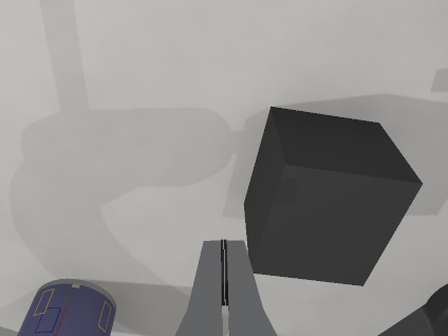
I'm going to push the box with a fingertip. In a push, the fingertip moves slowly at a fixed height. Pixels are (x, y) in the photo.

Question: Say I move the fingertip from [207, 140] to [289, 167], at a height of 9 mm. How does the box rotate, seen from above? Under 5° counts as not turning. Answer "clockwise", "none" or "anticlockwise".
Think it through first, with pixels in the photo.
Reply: In the photo, it goes mostly right.
The center of mass is at [316, 195]. Projected to the push's height, it's at [309, 174].
The push's line passes through the center of mass.
Pushing right, through the center of mass, slides it with almost no turn.
Answer: none
